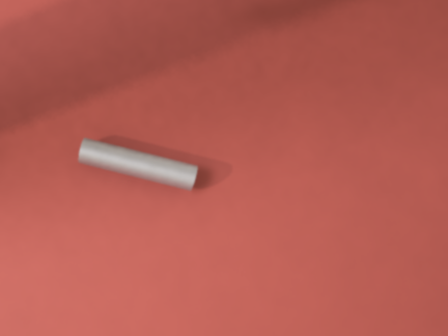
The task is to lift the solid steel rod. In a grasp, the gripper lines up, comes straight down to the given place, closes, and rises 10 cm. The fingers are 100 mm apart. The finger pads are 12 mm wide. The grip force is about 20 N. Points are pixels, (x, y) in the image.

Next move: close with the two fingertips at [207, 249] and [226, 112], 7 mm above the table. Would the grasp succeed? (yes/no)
no
